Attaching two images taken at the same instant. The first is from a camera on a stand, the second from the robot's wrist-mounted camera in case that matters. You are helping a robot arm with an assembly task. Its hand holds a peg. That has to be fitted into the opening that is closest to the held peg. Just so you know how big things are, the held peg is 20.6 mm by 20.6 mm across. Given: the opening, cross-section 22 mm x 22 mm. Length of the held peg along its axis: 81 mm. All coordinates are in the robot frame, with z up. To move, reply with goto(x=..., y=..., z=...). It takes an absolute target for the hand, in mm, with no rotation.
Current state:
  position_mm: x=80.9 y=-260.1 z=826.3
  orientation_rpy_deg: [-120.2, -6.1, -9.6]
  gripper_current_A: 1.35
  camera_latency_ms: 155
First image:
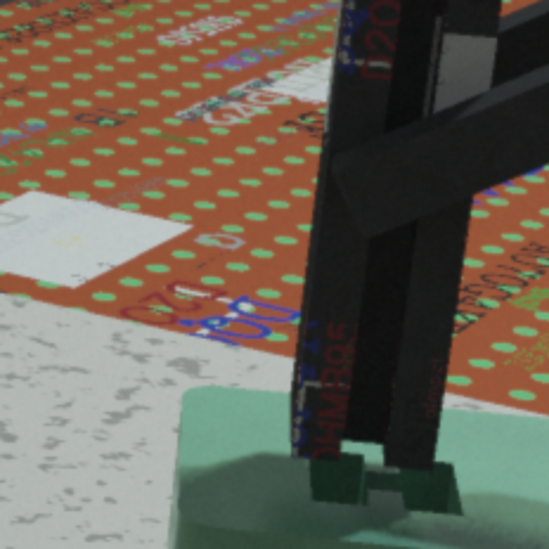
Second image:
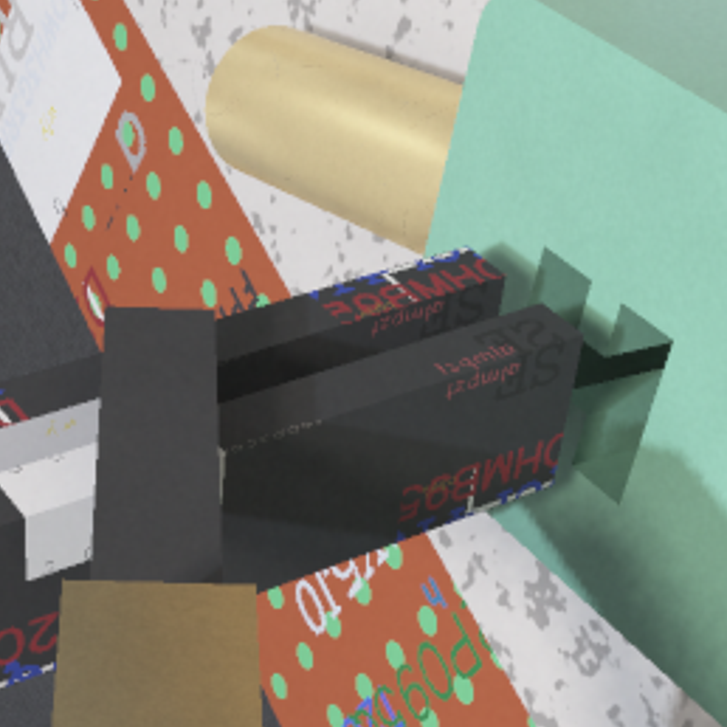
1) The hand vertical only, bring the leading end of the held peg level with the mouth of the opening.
goto(x=80.9, y=-260.1, z=819.1)

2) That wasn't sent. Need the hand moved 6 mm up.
goto(x=80.9, y=-260.1, z=832.3)
